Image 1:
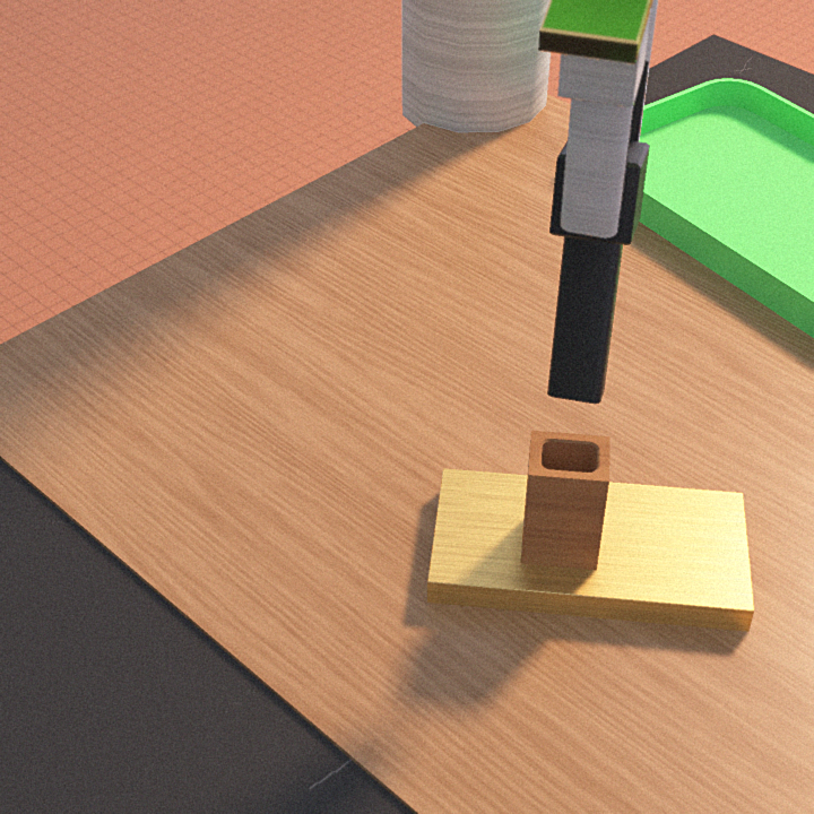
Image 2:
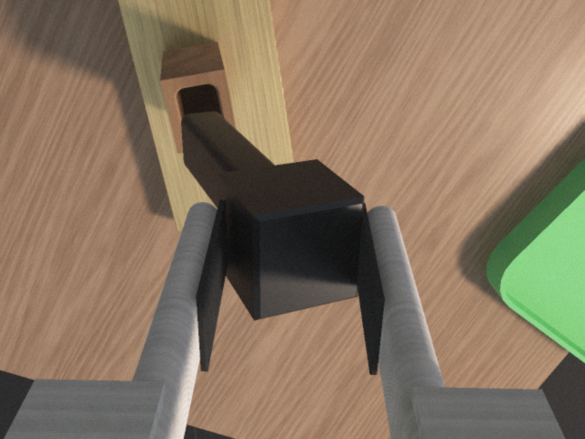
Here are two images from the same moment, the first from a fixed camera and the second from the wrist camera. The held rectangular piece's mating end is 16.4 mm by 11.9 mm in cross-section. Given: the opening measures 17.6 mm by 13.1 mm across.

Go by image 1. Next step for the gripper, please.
Tilt the held rectangular piece's back end 14° closer to the camera, pivoting on its tip. Turn it 9° counterclockwise, as seen from its back end. Then slide it straight in.
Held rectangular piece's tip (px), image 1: [575, 392]
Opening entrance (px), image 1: [569, 455]
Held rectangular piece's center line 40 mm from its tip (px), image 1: [590, 269]
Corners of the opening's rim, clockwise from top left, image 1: [542, 439], [597, 443], [597, 472], [540, 467]
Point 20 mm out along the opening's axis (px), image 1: [575, 408]
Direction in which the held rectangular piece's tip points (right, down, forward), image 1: [-0.05, 0.89, 0.46]
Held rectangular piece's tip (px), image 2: [202, 139]
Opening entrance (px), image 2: [200, 112]
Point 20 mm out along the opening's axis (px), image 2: [202, 133]
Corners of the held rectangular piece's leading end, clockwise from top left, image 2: [180, 114], [221, 110], [223, 163], [184, 169]
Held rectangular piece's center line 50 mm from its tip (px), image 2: [263, 207]
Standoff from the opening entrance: 27 mm
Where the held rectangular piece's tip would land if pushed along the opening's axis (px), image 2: [199, 111]
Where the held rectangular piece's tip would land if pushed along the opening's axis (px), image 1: [568, 455]
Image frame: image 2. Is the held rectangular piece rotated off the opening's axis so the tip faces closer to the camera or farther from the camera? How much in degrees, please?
Farther, 1°
